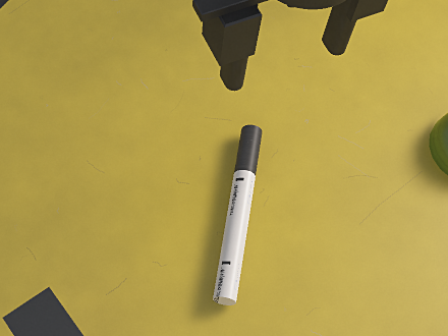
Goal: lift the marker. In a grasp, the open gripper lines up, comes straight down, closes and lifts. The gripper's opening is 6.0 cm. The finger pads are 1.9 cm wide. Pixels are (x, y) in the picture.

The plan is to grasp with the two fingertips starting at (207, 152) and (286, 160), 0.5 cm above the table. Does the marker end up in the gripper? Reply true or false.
true
